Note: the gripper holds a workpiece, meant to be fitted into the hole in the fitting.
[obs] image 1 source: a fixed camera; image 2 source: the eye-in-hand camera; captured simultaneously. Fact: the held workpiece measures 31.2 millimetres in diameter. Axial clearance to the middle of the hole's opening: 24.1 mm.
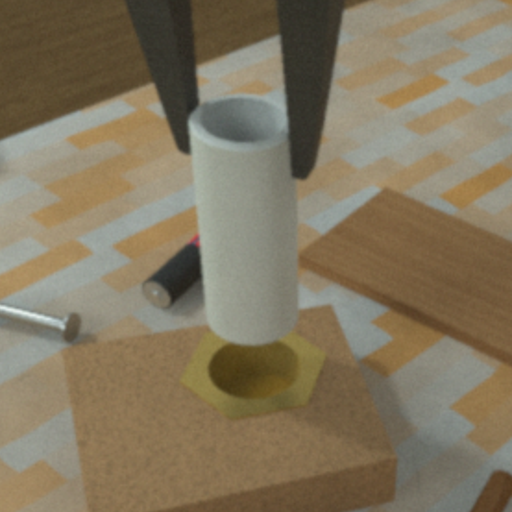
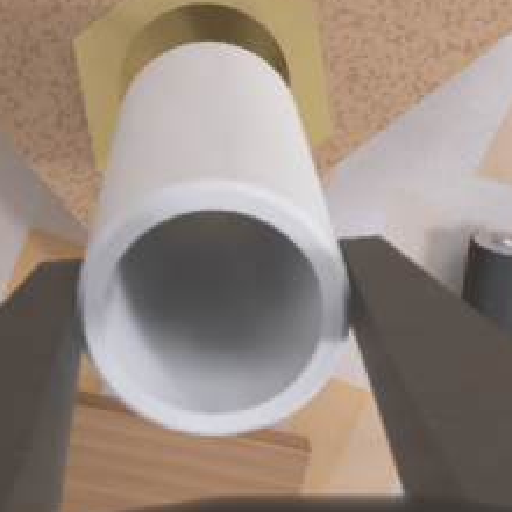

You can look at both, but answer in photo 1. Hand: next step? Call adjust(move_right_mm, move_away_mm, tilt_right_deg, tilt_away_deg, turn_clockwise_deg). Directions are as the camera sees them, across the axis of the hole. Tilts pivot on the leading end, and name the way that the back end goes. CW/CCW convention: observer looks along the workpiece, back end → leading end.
adjust(-0.6, -1.3, -1, 1, 0)
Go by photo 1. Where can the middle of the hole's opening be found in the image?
(254, 367)
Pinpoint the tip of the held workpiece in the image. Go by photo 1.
(253, 314)
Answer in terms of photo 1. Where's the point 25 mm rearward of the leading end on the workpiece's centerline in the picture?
(250, 258)
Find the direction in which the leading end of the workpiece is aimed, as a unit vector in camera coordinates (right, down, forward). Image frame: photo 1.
[-0.13, 0.71, 0.69]
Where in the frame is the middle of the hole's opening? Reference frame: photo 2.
(204, 87)
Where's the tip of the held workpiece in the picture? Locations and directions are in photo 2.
(208, 129)
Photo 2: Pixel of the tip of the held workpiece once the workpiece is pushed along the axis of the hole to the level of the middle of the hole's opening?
(204, 94)
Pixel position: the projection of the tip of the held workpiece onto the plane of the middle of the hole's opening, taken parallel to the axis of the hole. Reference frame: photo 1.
(256, 364)
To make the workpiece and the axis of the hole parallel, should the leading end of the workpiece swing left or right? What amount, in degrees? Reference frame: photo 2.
1 deg left
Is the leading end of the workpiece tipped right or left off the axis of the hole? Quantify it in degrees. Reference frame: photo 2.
1 deg right
